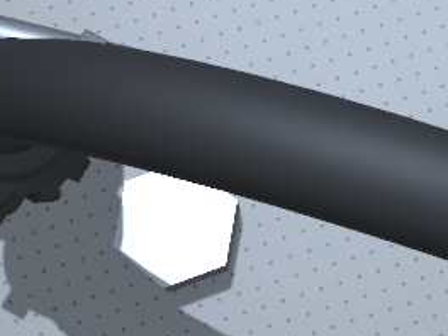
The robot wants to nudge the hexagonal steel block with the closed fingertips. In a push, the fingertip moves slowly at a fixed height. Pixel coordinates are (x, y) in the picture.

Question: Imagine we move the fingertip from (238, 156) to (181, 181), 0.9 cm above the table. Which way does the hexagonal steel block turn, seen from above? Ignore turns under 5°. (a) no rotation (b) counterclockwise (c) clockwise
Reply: b
